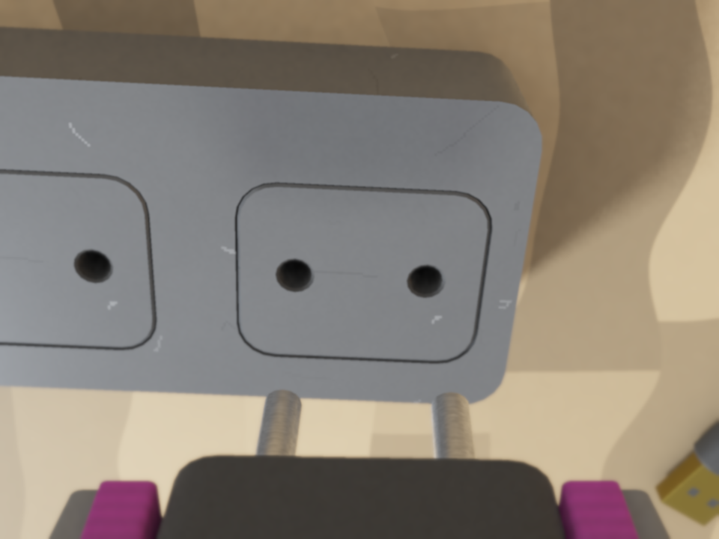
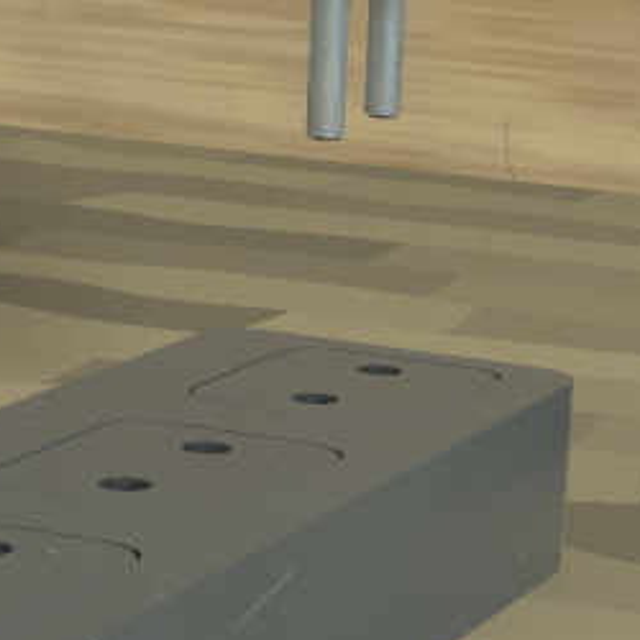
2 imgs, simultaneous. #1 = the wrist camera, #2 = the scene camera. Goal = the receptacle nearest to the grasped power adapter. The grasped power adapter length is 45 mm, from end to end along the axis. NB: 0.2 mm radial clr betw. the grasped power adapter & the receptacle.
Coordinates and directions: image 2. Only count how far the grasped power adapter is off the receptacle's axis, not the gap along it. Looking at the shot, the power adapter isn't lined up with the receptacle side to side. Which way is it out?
Left
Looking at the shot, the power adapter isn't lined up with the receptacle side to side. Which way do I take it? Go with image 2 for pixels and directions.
Right
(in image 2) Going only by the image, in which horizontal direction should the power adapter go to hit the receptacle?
Rightward
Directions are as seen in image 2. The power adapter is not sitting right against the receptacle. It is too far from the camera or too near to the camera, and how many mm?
Too far from the camera, by 1 mm.
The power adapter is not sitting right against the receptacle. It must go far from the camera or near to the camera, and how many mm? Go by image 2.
Near to the camera, by 1 mm.
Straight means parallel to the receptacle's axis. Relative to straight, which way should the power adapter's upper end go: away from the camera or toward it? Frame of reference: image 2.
Its upper end should go away from the camera.
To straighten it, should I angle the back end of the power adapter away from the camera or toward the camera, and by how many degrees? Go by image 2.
Away from the camera, 2 degrees
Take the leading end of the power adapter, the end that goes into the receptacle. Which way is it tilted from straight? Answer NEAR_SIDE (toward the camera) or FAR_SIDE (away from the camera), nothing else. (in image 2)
FAR_SIDE
